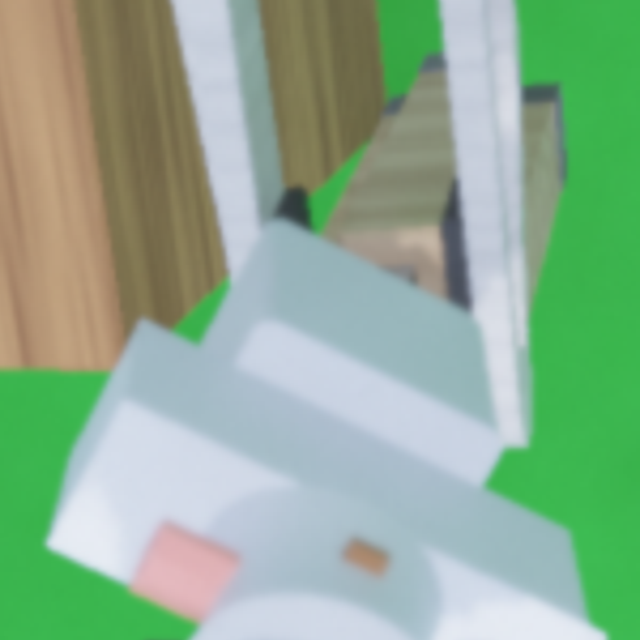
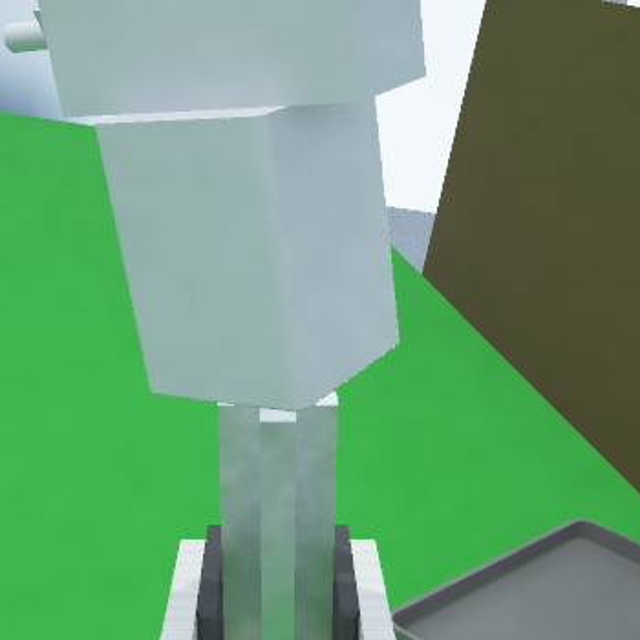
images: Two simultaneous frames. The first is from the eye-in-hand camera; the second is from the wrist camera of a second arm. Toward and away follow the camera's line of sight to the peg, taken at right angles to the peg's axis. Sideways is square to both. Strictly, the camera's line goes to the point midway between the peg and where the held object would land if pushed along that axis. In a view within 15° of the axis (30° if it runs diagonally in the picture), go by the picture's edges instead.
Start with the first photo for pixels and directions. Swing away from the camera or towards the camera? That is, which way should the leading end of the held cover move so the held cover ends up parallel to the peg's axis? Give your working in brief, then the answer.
Leading end at (323, 372)
30 mm back along its center line: (320, 548)
If it were straight, that would be at (243, 549)
The difference has a component of 29.4 px towards the camera
At about 16.65 px/mm, that's 29.4 / 16.65 = 1.8 mm
Its tail end leans asin(1.8 / 30) = 3° that way, so its leading end points away from the camera
So: towards
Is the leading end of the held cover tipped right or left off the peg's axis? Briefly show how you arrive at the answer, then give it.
Leading end at (323, 372)
30 mm back along its center line: (320, 548)
If it were straight, that would be at (243, 549)
The difference has a component of 71.2 px right
At about 18.32 px/mm, that's 71.2 / 18.32 = 3.9 mm
Its tail end leans asin(3.9 / 30) = 7° that way, so its leading end points left
So: left
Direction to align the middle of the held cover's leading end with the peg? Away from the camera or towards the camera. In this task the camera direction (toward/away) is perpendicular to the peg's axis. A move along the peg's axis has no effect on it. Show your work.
The first photo: leading end at (323, 372), peg at (350, 467)
The second photo: leading end at (276, 368), peg at (277, 398)
Let g be the gap along the axis, d the offset away from the first photo's camera, and s the offset to the right in the first photo
s ≈ -4.1 mm
In the first photo it looks -5.1 mm out along the axis: 0.38 g + 0.92 d + 0.03 s = -5.1
In the second photo it looks 2.5 mm out along the axis: 0.93 g + 0.33 d + 0.18 s = 2.5
Solving: g = 6.3 mm, d = -8.0 mm
So: away
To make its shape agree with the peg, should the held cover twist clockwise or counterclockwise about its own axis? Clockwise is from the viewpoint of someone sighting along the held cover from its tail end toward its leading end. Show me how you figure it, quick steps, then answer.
Across its leading end, its midline runs from (214, 317) to (430, 425)
Matched to the peg, that would run from (202, 385) to (445, 358)
So it's rolled about 34° clockwise
So: counterclockwise
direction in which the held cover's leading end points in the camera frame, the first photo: [0.00, -0.41, 0.91]
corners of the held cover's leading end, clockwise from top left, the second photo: (145, 394), (254, 330), (404, 342), (303, 415)
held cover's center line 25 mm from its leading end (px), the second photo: (227, 49)
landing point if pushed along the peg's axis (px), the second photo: (276, 437)
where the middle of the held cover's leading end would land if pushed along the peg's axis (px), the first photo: (337, 341)
